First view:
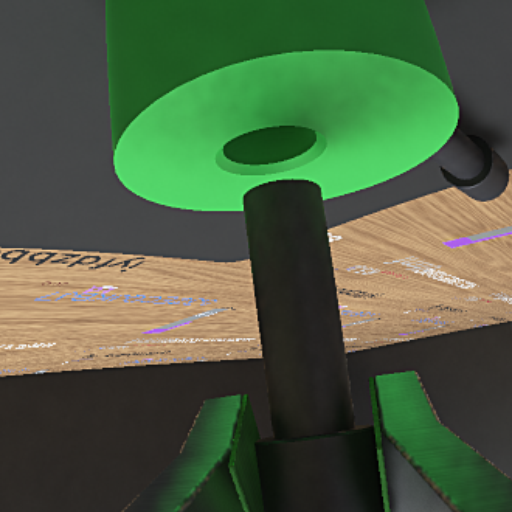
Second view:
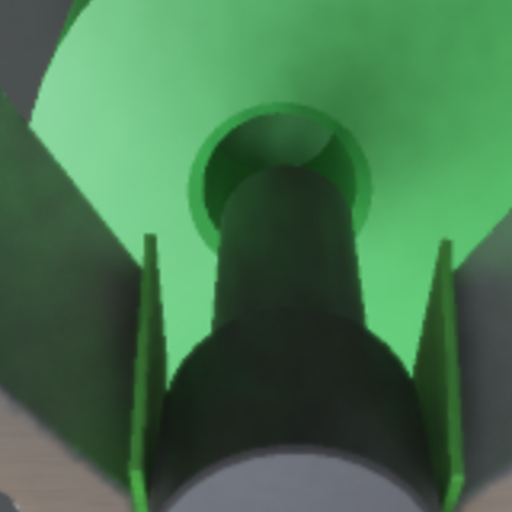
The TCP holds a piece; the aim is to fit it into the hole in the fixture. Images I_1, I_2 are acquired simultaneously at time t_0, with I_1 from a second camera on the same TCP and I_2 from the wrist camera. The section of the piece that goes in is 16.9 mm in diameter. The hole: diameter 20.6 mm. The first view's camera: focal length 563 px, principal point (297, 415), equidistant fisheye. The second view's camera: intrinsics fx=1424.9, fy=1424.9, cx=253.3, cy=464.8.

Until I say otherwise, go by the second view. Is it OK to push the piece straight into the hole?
Yes. It's lined up and straight, so guide it straight in.

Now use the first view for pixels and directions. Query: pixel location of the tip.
(281, 194)

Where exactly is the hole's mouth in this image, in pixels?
(271, 152)

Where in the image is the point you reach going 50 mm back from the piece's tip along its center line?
(313, 427)

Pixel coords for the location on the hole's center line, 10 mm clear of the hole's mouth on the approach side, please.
(278, 193)

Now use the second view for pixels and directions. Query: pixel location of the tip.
(286, 229)

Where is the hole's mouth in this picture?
(279, 193)

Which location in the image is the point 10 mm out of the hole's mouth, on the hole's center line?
(282, 221)

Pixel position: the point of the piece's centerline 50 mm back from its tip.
(291, 419)

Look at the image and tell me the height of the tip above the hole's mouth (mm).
10 mm

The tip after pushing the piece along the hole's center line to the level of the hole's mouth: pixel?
(284, 201)

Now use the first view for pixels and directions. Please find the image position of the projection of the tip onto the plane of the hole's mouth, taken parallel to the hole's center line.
(274, 153)

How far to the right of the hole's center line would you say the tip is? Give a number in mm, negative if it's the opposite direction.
1

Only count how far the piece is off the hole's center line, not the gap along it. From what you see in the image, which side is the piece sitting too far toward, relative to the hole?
The right
